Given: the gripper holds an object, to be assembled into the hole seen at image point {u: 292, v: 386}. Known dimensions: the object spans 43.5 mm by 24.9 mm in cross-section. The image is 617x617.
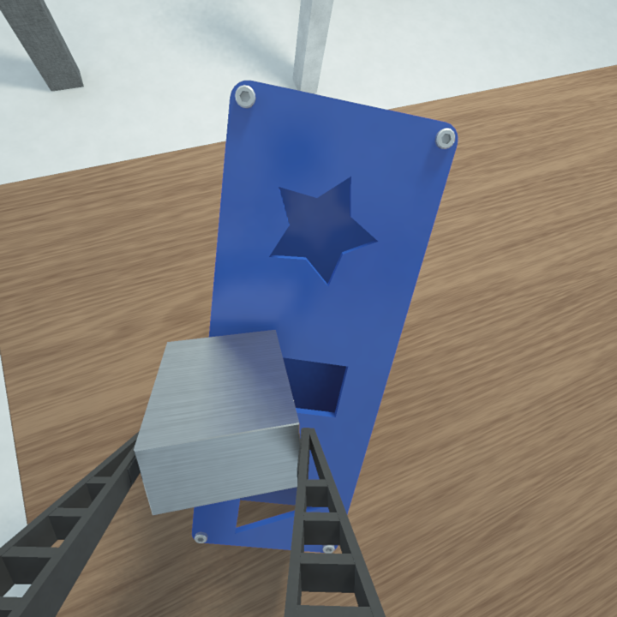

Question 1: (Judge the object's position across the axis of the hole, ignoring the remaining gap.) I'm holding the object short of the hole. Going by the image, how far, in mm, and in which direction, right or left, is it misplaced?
30.5 mm, left
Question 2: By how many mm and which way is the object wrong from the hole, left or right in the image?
30.5 mm left
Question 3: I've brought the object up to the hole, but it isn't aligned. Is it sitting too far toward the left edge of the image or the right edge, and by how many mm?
The left edge, 30.5 mm
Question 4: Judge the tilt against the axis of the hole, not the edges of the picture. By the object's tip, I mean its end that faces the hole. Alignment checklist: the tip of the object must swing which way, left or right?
right
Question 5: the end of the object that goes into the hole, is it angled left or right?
left
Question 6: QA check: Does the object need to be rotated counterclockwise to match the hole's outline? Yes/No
No
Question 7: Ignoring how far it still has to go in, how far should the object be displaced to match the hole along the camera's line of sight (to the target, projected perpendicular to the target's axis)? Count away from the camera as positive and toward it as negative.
+12.8 mm
